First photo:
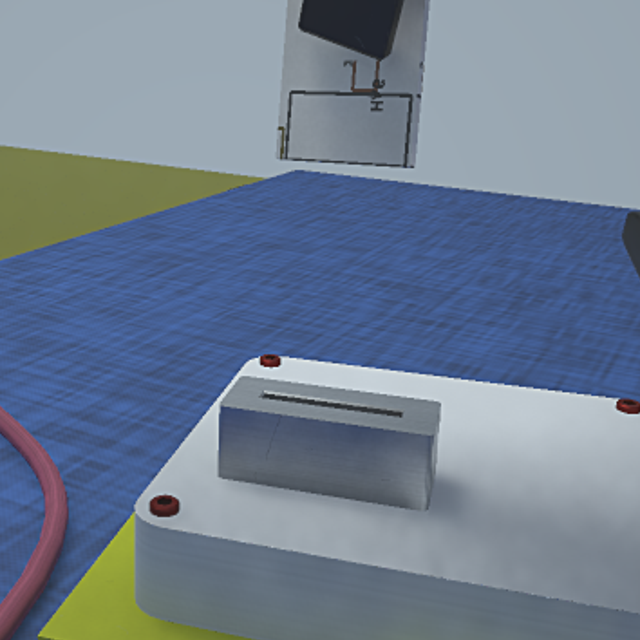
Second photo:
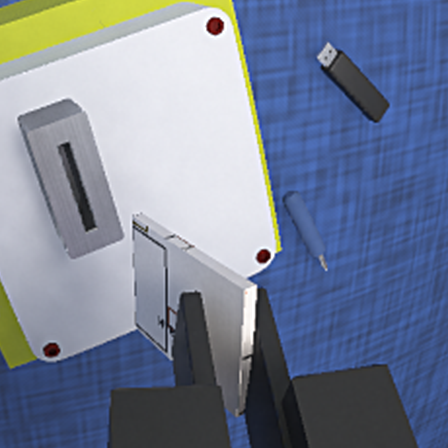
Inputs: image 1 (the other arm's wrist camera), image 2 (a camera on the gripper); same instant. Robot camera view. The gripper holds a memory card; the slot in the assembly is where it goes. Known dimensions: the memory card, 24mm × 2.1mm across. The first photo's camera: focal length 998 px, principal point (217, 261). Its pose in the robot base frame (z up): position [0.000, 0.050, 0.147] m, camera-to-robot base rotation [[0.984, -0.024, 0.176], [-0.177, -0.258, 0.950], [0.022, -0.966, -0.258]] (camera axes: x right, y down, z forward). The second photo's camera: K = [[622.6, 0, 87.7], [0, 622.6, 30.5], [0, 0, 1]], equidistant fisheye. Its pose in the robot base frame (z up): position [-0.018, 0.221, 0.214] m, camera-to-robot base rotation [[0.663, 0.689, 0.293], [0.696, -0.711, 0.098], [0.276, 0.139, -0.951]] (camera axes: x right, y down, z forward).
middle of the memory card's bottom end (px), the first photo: (343, 163)
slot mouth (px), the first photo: (331, 403)
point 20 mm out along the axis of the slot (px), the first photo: (337, 294)
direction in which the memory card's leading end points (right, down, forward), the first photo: [-0.07, 0.99, 0.10]
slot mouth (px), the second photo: (78, 189)
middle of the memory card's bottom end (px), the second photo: (138, 272)
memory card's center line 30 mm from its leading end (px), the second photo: (239, 350)
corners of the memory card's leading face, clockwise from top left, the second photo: (131, 215), (141, 212), (144, 323), (135, 327)
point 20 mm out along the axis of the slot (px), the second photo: (102, 223)
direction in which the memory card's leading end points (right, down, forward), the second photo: [-0.43, -0.08, 0.90]
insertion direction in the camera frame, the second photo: [-0.28, -0.14, 0.95]
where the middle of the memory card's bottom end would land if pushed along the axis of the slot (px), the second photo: (77, 188)
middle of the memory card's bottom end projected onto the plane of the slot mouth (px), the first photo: (329, 403)

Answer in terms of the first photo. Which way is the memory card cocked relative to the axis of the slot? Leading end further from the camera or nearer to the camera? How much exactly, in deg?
nearer, 10°

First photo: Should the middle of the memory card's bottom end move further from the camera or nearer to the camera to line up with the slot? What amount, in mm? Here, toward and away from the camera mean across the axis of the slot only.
0.0 mm

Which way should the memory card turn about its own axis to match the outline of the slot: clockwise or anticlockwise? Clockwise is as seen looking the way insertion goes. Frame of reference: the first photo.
anticlockwise

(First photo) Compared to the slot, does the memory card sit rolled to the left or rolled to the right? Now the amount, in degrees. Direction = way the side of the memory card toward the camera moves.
left, 14°

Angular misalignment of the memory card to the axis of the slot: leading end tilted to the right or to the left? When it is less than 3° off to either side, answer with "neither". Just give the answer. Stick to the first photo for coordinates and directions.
neither

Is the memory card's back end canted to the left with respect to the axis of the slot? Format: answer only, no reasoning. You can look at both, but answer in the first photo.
no
